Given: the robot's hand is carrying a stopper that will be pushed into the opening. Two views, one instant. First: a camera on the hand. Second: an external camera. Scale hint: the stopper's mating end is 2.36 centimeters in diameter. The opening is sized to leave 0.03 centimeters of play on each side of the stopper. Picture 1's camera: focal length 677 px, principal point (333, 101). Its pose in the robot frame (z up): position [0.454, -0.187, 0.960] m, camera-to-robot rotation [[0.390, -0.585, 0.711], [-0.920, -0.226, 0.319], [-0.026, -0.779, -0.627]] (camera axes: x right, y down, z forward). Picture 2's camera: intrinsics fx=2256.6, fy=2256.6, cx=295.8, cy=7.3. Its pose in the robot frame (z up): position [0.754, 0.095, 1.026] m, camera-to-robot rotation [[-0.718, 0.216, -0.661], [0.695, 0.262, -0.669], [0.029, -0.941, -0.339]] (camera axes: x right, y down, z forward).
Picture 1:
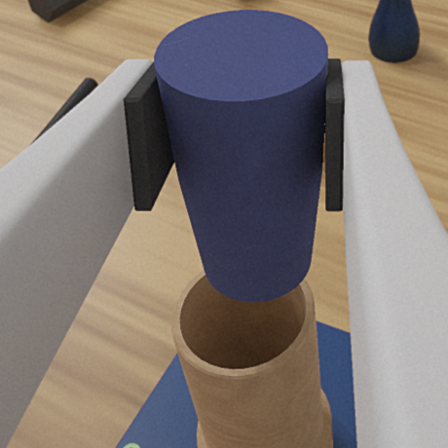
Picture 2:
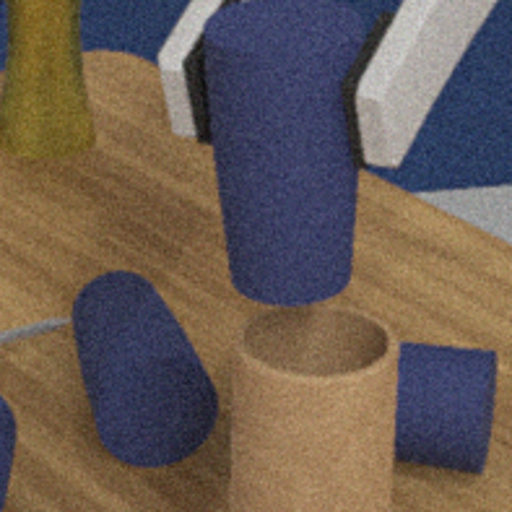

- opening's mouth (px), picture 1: (243, 310)
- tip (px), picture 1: (257, 257)
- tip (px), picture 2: (291, 276)
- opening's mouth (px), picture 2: (316, 339)
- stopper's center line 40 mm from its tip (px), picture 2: (283, 50)
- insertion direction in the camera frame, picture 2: [-0.03, 0.94, 0.34]
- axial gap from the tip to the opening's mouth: 12 mm
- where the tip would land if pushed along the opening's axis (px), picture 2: (289, 342)
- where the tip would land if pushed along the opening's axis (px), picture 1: (263, 297)
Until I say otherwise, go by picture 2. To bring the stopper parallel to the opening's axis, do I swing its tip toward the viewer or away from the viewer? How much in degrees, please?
toward, 2 deg
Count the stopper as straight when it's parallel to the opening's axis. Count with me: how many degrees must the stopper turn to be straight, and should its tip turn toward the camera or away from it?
2 degrees, toward the camera.
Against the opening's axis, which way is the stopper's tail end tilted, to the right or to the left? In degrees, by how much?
left, 3 deg
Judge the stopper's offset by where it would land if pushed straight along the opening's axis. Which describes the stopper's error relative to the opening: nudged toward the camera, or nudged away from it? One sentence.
It's nudged toward the camera.
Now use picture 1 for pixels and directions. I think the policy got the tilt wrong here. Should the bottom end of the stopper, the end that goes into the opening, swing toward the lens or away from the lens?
away
